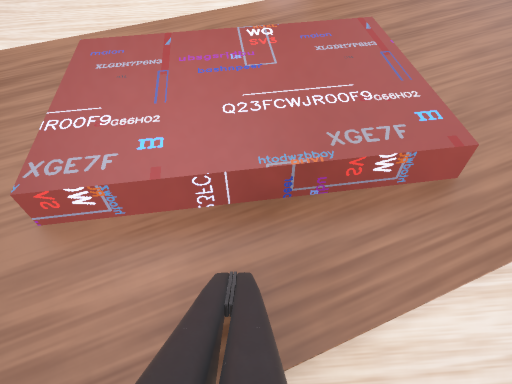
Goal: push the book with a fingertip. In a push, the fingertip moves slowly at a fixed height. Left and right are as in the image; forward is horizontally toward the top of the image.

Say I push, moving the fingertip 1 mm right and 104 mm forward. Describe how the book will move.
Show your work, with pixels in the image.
The push goes from (233, 276) to (242, 106).
In the image, it goes mostly up.
The center of mass is at (241, 98). Projected to the push's height, it's at (241, 106).
The push's line passes through the center of mass.
Pushing up, through the center of mass, slides it with almost no turn.
Answer: It slides along with almost no turn.
